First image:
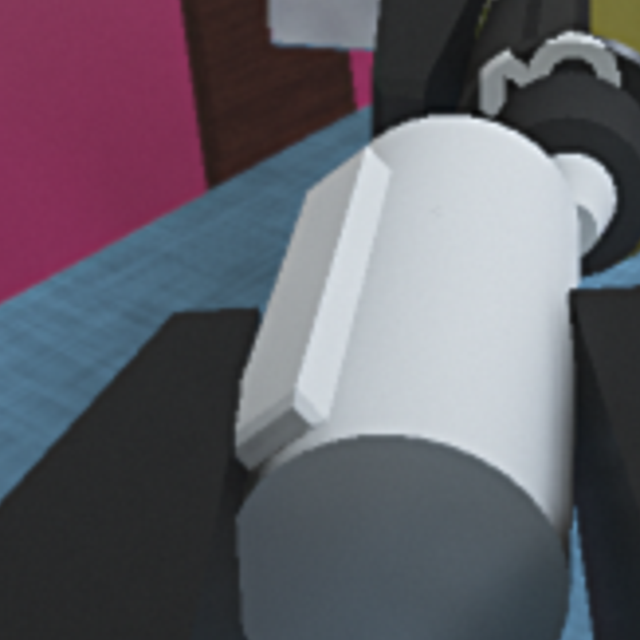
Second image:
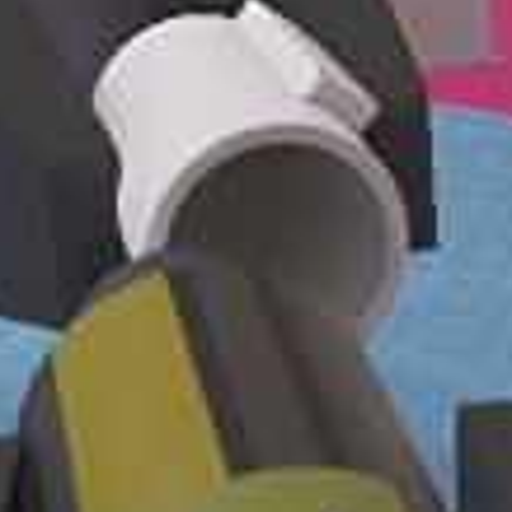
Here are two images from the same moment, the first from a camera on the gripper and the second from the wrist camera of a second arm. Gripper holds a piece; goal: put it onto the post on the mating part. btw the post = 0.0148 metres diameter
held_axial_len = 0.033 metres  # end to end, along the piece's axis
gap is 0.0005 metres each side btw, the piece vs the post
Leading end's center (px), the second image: [278, 254]
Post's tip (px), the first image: [568, 230]

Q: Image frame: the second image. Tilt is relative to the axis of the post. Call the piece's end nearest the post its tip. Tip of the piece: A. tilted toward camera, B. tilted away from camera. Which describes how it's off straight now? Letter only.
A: A

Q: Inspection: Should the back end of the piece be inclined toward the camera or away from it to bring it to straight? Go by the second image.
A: The back end should be inclined 8° toward the camera.
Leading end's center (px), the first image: [455, 226]
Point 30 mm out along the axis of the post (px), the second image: [101, 109]

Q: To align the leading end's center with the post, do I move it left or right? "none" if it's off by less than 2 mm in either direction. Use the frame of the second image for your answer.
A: Left

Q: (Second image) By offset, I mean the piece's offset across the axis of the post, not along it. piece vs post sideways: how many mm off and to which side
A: 8.4 mm, right
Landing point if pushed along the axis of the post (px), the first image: [457, 217]
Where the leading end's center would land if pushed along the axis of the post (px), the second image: [283, 265]
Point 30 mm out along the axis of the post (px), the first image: [558, 464]
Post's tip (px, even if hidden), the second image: [158, 295]
